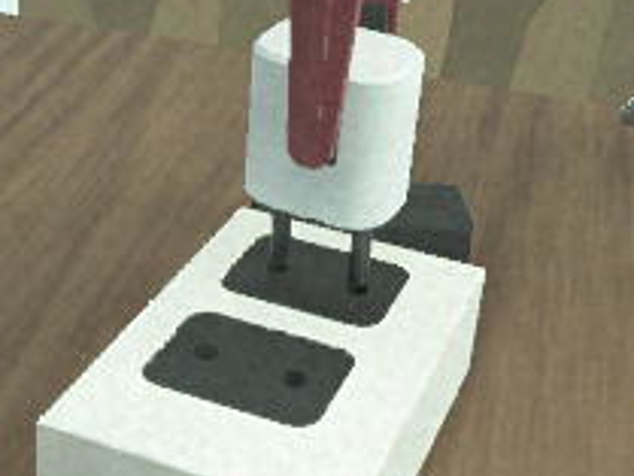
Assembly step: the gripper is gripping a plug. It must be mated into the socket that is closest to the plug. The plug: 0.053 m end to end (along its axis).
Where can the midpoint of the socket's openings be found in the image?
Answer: [316, 277]
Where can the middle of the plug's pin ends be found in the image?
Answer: [317, 269]
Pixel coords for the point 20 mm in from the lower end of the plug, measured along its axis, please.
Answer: [325, 190]
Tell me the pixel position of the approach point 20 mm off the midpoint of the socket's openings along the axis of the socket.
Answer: [324, 197]
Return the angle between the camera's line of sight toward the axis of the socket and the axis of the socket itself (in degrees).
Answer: 60°
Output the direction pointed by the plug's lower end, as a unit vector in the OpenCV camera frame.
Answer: [-0.05, 0.87, 0.49]
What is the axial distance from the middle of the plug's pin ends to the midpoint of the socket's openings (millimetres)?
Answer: 2 mm
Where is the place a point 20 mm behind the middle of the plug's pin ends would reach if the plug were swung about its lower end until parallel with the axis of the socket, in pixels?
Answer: [326, 188]
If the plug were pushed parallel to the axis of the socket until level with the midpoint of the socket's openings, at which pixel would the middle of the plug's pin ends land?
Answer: [316, 276]
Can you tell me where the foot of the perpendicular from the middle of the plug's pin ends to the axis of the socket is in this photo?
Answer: [316, 270]
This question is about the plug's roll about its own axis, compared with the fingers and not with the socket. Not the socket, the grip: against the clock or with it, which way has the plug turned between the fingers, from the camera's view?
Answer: with
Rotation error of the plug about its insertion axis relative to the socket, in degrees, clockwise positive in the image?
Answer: +5
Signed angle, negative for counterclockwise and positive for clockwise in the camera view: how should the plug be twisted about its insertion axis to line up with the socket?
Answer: -5°
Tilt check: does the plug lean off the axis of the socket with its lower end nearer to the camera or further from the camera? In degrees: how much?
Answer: further, 2°
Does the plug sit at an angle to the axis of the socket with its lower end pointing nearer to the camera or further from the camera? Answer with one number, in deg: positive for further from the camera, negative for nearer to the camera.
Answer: 2
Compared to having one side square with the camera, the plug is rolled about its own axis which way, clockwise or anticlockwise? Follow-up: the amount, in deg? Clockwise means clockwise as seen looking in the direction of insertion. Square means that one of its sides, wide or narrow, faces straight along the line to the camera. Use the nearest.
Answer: clockwise, 22°
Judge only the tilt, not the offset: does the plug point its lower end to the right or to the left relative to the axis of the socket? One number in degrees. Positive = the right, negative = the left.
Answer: 1
